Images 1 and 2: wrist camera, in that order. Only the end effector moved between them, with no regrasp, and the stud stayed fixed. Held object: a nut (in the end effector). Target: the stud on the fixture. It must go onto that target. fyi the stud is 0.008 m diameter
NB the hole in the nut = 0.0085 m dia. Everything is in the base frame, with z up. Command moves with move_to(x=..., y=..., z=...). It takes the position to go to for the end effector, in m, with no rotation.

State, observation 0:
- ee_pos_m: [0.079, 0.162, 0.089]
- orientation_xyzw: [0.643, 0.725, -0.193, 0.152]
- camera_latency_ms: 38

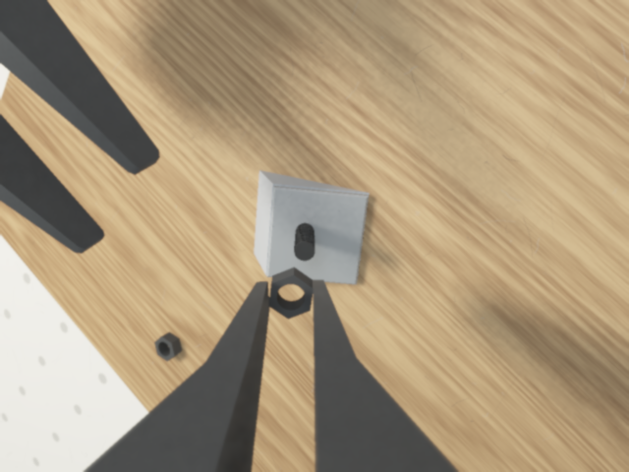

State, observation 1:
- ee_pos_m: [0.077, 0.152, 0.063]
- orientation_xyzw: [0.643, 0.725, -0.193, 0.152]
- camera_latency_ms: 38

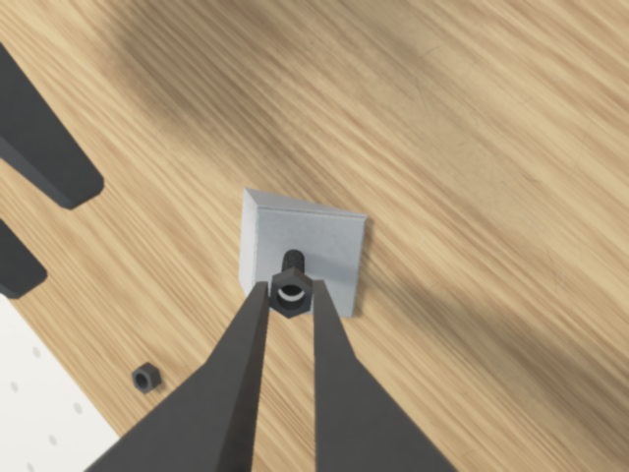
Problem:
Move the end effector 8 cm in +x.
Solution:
move_to(x=0.157, y=0.152, z=0.063)
